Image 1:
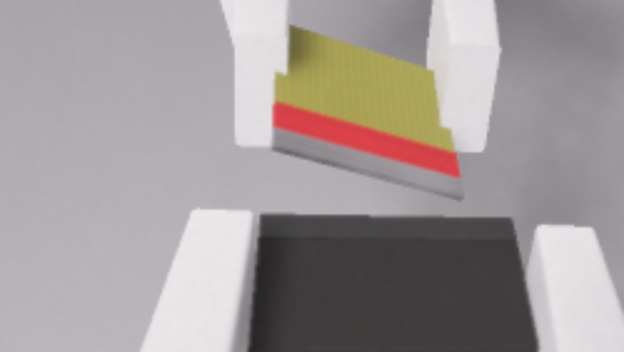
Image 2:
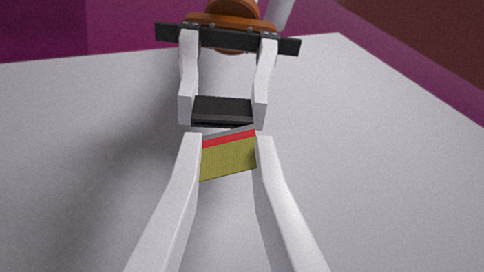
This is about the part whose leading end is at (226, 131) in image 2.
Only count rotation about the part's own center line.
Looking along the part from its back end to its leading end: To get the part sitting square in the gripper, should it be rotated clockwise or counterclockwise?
Clockwise

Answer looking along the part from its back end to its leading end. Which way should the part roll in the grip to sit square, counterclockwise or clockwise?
Clockwise
